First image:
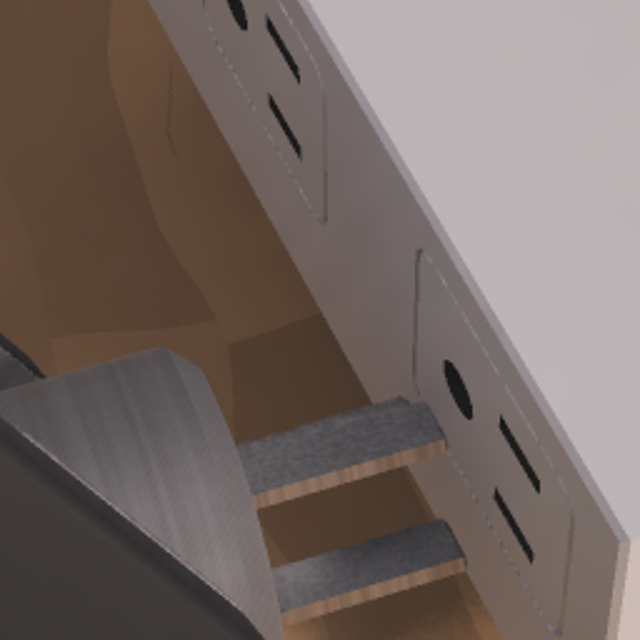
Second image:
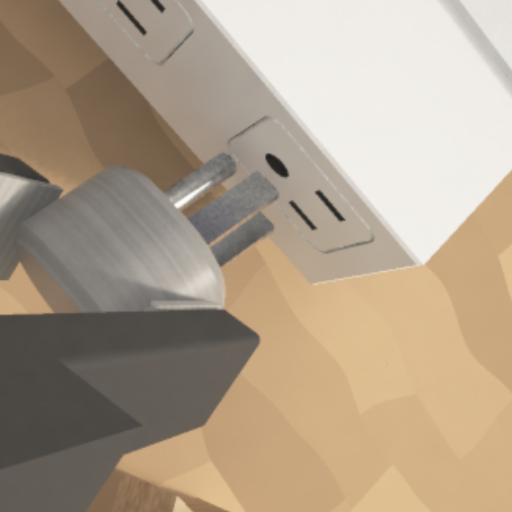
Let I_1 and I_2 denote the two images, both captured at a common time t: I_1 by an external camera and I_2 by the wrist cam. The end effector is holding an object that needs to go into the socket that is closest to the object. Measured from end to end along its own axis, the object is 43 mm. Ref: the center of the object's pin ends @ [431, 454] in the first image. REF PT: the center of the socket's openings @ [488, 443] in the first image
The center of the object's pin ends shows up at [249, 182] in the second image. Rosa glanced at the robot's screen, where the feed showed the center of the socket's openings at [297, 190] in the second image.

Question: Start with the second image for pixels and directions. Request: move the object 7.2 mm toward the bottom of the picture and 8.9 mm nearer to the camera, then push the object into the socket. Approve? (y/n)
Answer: No. Swing the object's back end 8° toward the bottom of the picture, pivoting on its leading end. Roll it 27° clockwise, as seen from its back end. Then make that move, and guide it straight in.
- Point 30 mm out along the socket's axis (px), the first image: [173, 584]
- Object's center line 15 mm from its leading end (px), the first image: [272, 501]
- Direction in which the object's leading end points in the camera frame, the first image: [0.95, -0.23, 0.22]
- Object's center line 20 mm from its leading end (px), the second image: [167, 240]
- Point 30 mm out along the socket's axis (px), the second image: [185, 301]
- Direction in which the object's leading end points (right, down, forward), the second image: [0.74, -0.59, 0.31]
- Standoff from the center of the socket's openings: 2.4 mm
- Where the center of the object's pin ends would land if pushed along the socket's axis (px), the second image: [258, 174]
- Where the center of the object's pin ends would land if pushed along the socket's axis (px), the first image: [454, 443]
